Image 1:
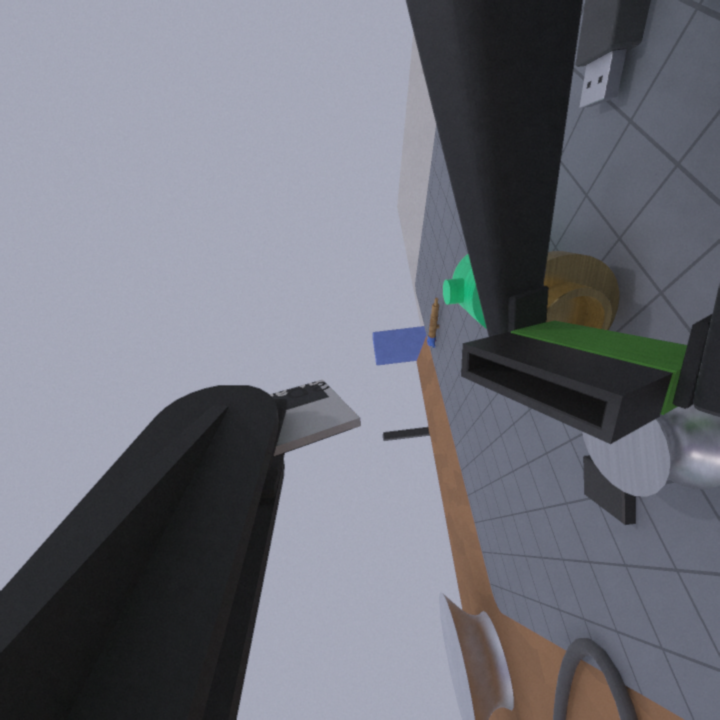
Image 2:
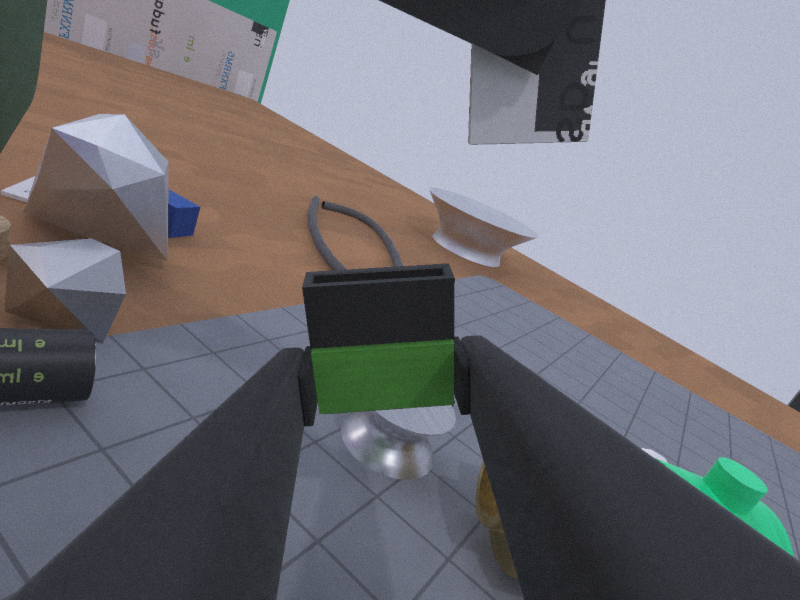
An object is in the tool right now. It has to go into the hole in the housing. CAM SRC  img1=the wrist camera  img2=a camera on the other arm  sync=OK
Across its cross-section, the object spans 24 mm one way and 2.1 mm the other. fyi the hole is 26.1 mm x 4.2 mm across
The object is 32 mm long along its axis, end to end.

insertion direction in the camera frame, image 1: [0.89, -0.21, 0.41]
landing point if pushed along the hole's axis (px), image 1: (414, 378)
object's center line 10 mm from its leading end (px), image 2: (532, 89)
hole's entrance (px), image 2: (378, 274)

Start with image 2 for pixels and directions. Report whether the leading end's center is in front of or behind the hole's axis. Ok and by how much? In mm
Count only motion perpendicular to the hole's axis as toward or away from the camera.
15.3 mm behind
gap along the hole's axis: 22.4 mm
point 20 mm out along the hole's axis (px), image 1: (432, 415)

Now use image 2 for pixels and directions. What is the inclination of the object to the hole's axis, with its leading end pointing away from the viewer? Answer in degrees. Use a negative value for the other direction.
-3

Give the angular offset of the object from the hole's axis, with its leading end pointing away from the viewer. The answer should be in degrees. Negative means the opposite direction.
-3
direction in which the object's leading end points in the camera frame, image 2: [0.02, 0.92, 0.40]
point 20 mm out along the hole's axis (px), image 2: (371, 174)
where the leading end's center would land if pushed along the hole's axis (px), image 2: (520, 247)

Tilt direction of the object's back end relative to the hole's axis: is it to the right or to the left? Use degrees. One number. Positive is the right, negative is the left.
1
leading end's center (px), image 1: (339, 399)
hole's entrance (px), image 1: (521, 383)

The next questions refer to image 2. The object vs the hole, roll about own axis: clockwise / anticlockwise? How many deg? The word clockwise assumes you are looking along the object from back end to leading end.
0°

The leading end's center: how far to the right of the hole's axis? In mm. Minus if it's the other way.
29.7

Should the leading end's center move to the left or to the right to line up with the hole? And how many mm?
29.7 mm left
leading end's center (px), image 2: (527, 142)

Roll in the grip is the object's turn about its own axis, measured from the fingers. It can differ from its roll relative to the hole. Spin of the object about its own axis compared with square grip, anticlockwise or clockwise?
anticlockwise
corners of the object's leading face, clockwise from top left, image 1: (323, 379), (360, 417), (361, 425), (324, 385)
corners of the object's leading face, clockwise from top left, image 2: (467, 143), (584, 140), (588, 141), (469, 145)
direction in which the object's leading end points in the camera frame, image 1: [0.90, -0.24, 0.37]
